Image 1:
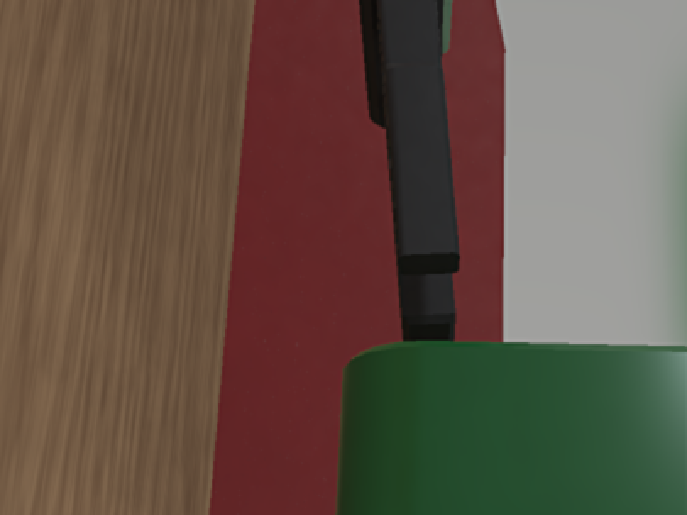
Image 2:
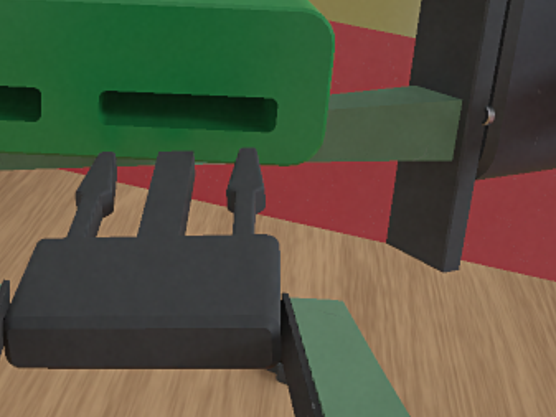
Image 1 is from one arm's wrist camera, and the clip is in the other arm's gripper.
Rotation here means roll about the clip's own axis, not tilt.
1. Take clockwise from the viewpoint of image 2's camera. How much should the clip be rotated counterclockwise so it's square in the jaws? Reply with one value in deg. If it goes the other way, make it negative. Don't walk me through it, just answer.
-7
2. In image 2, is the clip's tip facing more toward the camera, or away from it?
Away
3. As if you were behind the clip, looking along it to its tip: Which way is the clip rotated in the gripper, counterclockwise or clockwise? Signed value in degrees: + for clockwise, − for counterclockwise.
-7
